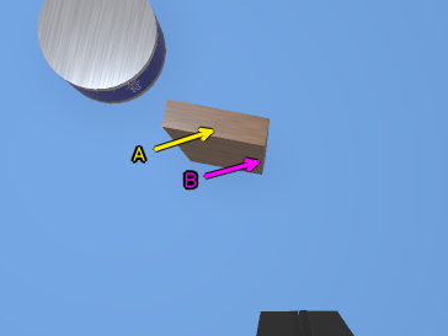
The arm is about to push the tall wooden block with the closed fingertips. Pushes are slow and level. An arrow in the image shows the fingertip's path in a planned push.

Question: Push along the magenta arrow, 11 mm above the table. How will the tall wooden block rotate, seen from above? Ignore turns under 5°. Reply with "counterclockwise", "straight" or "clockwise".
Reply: counterclockwise
